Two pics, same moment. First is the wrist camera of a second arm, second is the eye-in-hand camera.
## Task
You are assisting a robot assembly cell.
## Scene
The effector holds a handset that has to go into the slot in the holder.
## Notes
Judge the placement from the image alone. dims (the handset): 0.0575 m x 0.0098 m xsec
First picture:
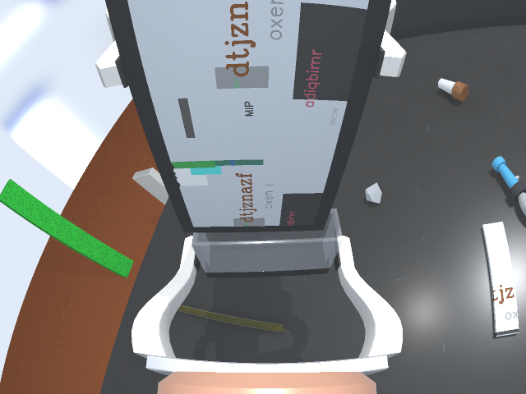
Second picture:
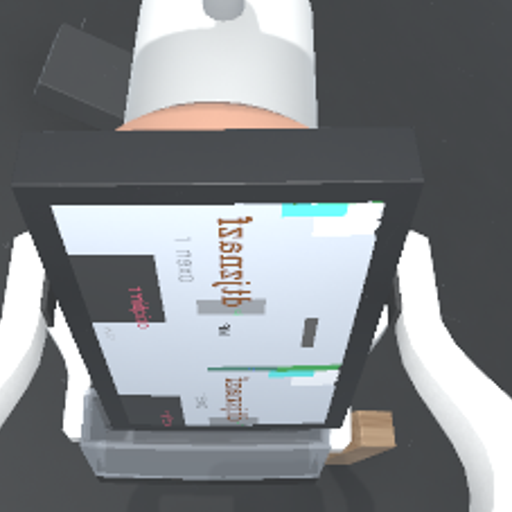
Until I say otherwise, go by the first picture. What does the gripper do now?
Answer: Shift the handset 0.57 cm to the right. Then push it straight in.
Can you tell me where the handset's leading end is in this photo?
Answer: (253, 222)
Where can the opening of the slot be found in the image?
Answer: (267, 226)
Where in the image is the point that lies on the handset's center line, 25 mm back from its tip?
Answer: (252, 184)
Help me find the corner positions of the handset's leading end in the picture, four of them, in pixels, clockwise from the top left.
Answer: (186, 213), (320, 210), (323, 230), (184, 232)
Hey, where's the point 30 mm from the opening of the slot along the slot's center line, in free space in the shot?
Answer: (267, 181)
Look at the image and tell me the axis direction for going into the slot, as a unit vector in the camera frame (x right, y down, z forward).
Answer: [0.01, 0.60, 0.80]
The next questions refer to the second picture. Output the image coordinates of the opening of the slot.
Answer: (205, 419)
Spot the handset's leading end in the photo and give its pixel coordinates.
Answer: (227, 412)
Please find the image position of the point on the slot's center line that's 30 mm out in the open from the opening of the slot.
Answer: (203, 377)
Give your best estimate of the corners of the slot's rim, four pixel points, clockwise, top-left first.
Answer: (92, 395), (319, 396), (321, 439), (89, 438)
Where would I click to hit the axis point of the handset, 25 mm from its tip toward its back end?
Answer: (225, 376)
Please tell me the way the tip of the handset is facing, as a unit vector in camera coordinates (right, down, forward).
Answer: [0.02, 0.64, 0.77]
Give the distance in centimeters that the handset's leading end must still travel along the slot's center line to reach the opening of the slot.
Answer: 0.45 cm
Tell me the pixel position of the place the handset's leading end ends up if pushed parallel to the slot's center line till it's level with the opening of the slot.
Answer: (227, 418)
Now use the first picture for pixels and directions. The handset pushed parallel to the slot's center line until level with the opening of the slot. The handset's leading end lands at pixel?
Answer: (254, 227)
